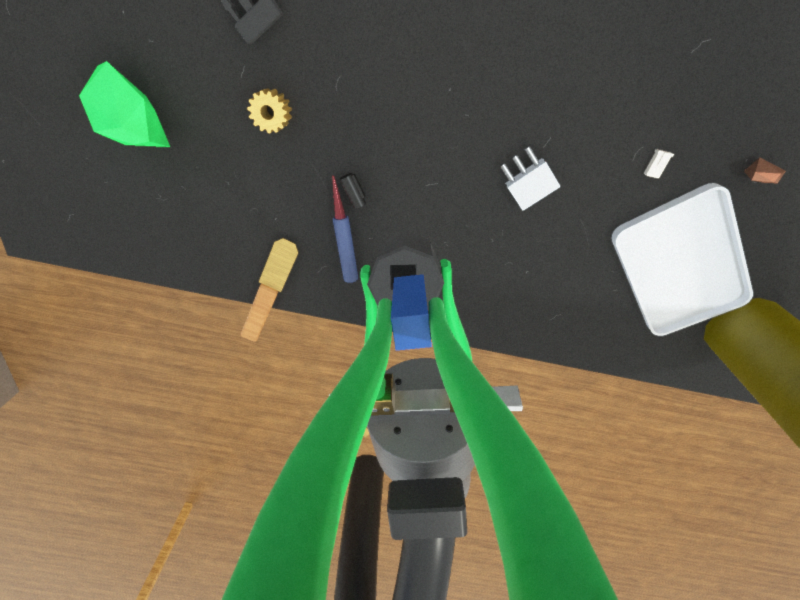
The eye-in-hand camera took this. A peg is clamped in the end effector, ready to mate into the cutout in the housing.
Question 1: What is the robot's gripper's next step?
Tilt the peg's tail end 4° towards the camera, pivoting on its tip. Roll it 5° clockwise, as seen from its tail end. Shift the peg 3.4 mm left and 2.6 mm away from the camera. Then push it straight in.
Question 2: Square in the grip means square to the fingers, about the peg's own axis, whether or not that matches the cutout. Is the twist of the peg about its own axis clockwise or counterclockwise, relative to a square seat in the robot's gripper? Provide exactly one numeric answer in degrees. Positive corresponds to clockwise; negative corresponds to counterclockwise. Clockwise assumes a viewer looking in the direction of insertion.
-5
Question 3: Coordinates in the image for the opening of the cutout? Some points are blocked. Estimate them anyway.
[403, 277]
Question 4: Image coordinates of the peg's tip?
[410, 289]
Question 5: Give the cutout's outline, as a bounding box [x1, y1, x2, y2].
[389, 264, 416, 289]
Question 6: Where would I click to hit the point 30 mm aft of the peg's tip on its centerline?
[411, 323]
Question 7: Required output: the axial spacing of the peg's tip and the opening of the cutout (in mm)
25.7 mm
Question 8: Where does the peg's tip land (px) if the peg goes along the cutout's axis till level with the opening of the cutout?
[410, 272]
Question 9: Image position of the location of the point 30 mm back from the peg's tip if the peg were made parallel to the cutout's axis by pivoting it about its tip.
[410, 317]
